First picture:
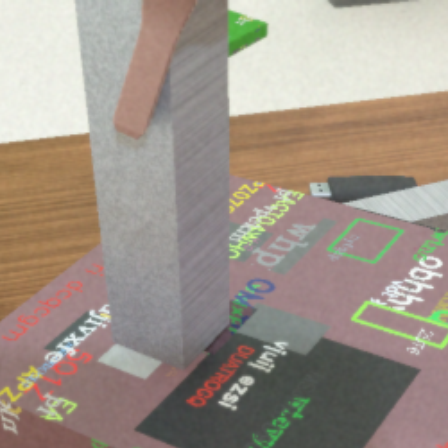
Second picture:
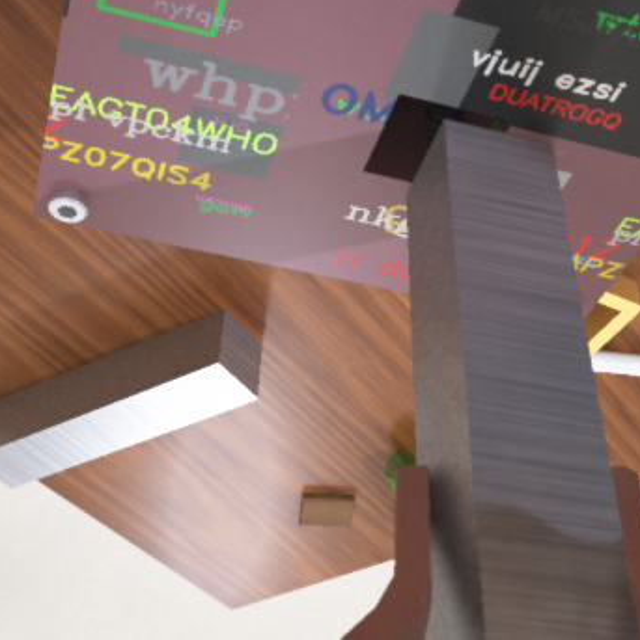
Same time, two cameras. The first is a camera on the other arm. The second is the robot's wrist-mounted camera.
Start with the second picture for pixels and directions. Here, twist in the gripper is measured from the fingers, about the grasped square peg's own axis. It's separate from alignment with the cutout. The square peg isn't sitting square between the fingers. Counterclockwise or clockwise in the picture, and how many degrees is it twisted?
Clockwise, 19°

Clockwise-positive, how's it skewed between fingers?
+19°

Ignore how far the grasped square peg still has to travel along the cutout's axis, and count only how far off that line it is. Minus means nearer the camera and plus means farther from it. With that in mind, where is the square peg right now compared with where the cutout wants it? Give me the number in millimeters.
+5.0 mm

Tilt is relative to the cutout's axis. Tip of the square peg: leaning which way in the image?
Left

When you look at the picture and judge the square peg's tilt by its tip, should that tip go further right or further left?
The tip should go further right.

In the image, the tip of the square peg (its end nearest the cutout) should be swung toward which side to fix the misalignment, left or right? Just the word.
right

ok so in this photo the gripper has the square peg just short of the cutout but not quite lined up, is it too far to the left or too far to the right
too far to the right
